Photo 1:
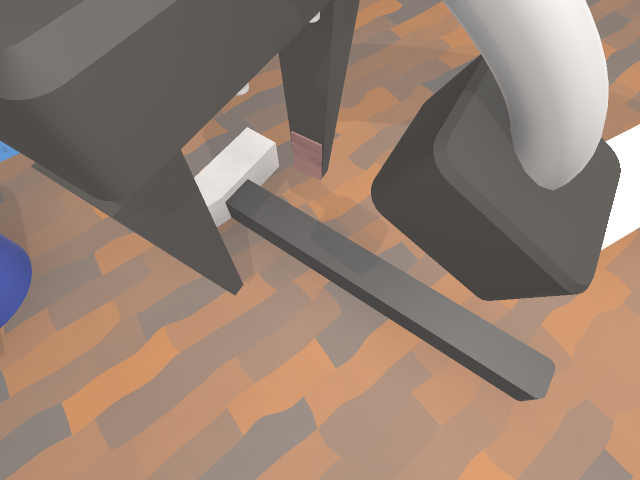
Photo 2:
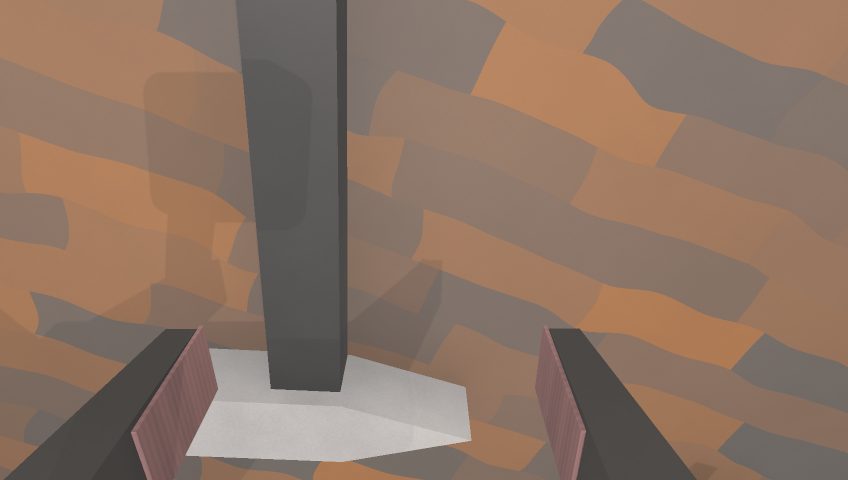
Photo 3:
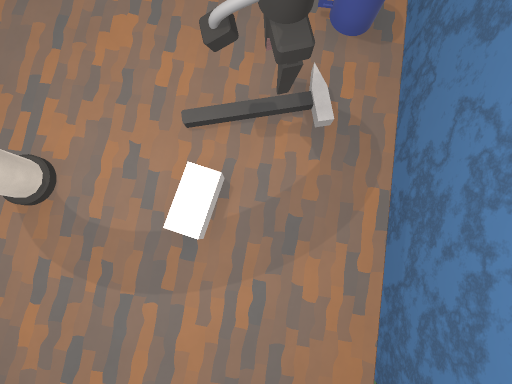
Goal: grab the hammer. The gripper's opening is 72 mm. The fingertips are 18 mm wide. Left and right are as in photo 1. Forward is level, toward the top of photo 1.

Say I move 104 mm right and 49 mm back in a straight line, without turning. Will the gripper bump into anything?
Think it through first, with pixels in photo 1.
Path of the gripper's tip: (271, 221) to (486, 311)
Height above the table: 80 mm to 80 mm
Nothing is in the way.
Answer: No
